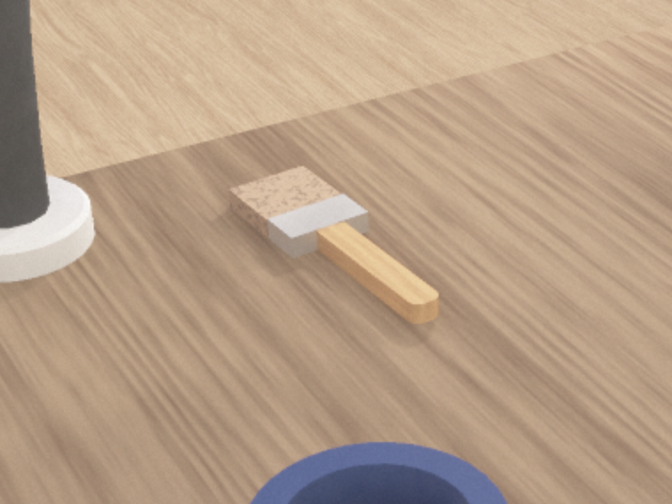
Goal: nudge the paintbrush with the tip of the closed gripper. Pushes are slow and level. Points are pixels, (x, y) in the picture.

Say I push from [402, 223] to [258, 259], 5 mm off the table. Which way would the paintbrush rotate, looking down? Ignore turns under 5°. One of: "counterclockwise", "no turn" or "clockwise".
clockwise
